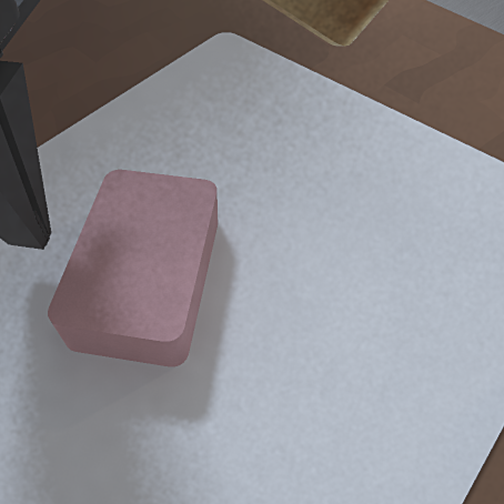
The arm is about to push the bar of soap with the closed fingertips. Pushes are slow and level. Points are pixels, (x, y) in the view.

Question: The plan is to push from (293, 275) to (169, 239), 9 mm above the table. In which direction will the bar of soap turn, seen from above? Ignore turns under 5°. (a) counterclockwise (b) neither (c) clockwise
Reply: a
